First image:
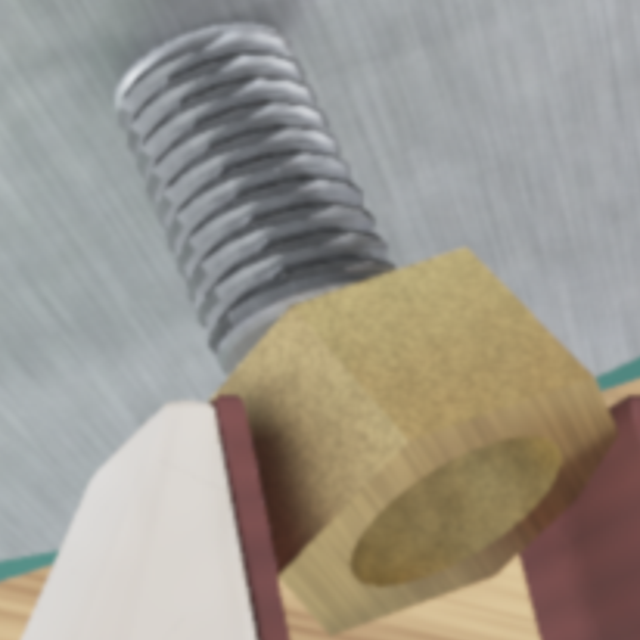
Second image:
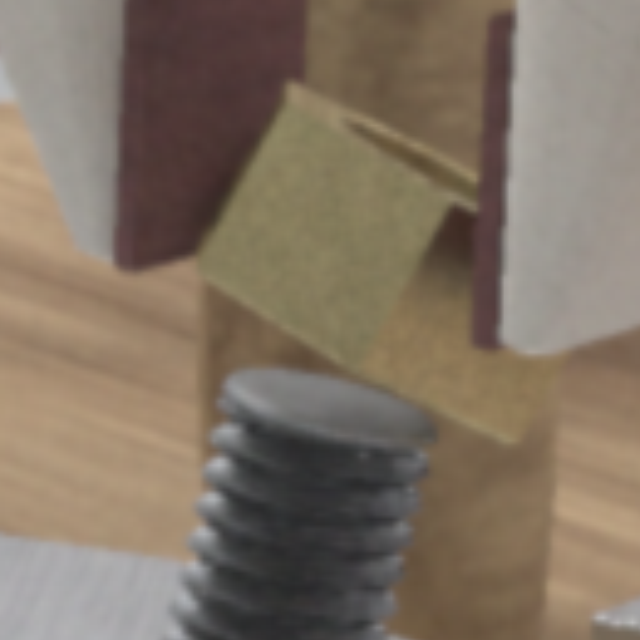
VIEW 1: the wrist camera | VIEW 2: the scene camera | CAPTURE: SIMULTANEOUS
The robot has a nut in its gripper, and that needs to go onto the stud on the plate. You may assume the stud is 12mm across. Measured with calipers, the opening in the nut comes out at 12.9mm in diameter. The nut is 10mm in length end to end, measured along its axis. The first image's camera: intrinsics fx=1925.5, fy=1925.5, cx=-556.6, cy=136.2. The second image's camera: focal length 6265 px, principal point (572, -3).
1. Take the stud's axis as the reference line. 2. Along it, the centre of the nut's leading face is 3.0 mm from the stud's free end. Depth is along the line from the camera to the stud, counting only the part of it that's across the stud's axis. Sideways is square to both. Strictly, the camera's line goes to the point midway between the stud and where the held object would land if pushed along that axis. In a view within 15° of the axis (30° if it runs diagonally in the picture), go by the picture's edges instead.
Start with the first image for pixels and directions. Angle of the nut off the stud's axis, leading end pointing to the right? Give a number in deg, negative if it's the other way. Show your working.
Leading end at (340, 379)
10 mm back along its center line: (452, 511)
If it were straight, that would be at (409, 536)
The difference has a component of 50.0 px to the right
At about 19.28 px/mm, that's 50.0 / 19.28 = 2.6 mm
Its rear end leans asin(2.6 / 10) = 15° that way, so its leading end points to the left
Answer: -15
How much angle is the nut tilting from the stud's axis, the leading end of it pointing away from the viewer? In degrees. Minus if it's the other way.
5
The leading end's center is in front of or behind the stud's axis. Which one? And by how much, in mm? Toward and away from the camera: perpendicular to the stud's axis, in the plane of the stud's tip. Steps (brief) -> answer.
The first image: leading end at (340, 379), stud at (316, 341)
The second image: leading end at (354, 345), stud at (333, 400)
Let g be the gap along the axis, d the offset away from the first image's camera, and s the offset to the right in the first image
s ≈ 0.4 mm
In the first image it looks 2.5 mm out along the axis: 0.92 g + 0.38 d = 2.5
In the second image it looks 3.1 mm out along the axis: 0.98 g - 0.21 d - 0.01 s = 3.1
Solving: g = 3.0 mm, d = -0.7 mm
Answer: in front, 0.7 mm
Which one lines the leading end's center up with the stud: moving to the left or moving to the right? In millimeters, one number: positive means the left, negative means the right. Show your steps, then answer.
Leading end at (340, 379), stud at (316, 341)
Gap along the axis ≈ 3.0 mm
Pushed straight on, it lands at (321, 335)
Its miss has a component of 6.8 px to the right
Scale that way ≈ 17.74 px/mm
Offset = 6.8 / 17.74 = 0.4 mm
Answer: 0.4
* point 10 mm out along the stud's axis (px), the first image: (382, 492)
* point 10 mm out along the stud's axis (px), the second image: (377, 219)
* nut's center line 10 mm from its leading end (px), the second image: (445, 180)
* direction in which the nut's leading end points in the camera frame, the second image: [-0.48, 0.87, 0.05]
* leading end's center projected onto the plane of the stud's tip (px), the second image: (341, 399)
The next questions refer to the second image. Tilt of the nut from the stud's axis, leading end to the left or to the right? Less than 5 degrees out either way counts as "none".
left
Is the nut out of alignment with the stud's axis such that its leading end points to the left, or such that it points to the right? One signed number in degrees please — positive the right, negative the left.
-15
